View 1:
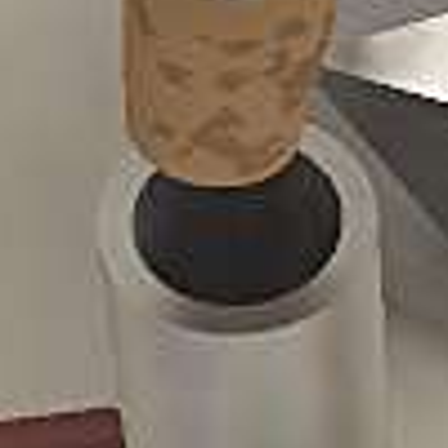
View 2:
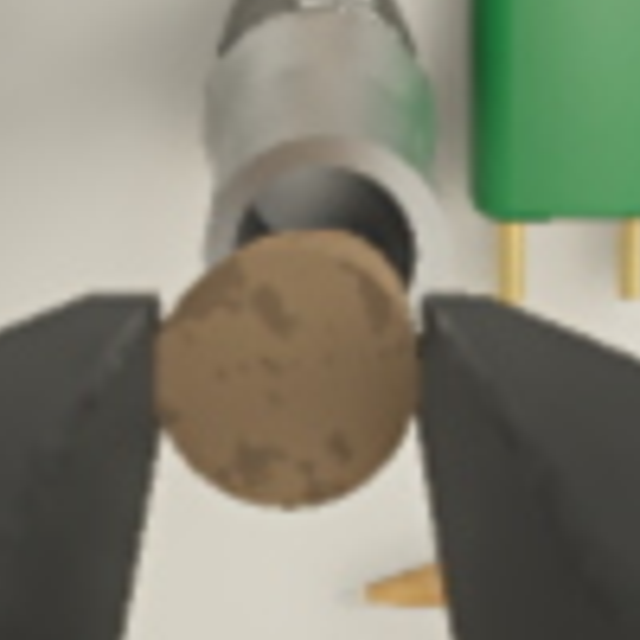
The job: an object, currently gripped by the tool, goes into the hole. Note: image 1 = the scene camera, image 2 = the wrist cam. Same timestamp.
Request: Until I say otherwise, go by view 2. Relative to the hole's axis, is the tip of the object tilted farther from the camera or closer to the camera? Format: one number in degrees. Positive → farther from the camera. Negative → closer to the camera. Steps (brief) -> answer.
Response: Tip at [321, 309]
30 mm back along its center line: [288, 372]
If it were straight, that would be at [326, 449]
The difference has a component of 75.3 px closer to the camera
At about 13.92 px/mm, that's 75.3 / 13.92 = 5.4 mm
Its rear end leans asin(5.4 / 30) = 10° that way, so its tip points farther from the camera
Answer: 10
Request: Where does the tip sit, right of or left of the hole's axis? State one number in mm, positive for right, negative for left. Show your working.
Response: Tip at [321, 309], hole at [325, 255]
Gap along the axis ≈ 12.6 mm
Pushed straight in, it lands at [319, 266]
Its miss has a component of 6.2 px left
Scale that way ≈ 11.0 px/mm
Offset = 6.2 / 11.0 = 0.6 mm
Answer: -0.6
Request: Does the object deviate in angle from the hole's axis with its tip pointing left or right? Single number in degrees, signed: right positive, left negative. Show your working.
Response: Tip at [321, 309]
30 mm back along its center line: [288, 372]
If it were straight, that would be at [326, 449]
The difference has a component of 34.2 px left
At about 14.91 px/mm, that's 34.2 / 14.91 = 2.3 mm
Its rear end leans asin(2.3 / 30) = 4° that way, so its tip points right
Answer: 4
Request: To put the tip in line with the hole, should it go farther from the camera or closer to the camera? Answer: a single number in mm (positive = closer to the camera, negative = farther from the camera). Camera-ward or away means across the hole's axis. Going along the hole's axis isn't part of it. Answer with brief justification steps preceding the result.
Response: View 2: tip at [321, 309], hole at [325, 255]
View 1: tip at [213, 124], hole at [237, 220]
Let g be the gap along the axis, d the offset away from view 2's camera, and s the offset to the right in view 2
s ≈ -0.6 mm
In view 2 it looks 4.6 mm out along the axis: 0.28 g + 0.96 d + 0.01 s = 4.6
In view 1 it looks 7.6 mm out along the axis: 0.59 g - 0.2 d - 0.78 s = 7.6
Solving: g = 12.5 mm, d = 1.2 mm
Answer: 1.2
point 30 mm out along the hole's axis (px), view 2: [331, 369]
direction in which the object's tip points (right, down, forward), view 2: [0.07, -0.11, 0.99]
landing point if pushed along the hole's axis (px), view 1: [222, 218]
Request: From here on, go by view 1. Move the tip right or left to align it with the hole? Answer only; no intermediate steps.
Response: right
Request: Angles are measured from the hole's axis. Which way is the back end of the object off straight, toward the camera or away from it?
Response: Away from the camera, by 7°.
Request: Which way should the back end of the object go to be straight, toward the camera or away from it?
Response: Toward the camera, by 7°.
